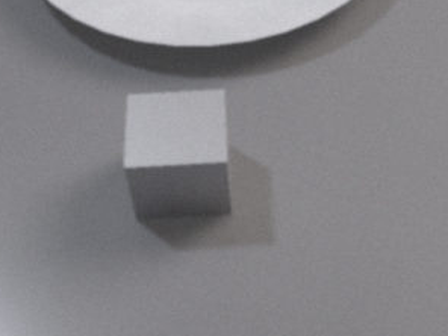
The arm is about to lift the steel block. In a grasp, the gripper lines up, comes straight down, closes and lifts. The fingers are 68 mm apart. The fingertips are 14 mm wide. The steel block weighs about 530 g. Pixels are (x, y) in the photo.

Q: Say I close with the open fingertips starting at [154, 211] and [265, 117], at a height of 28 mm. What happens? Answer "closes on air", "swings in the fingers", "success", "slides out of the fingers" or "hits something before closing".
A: slides out of the fingers
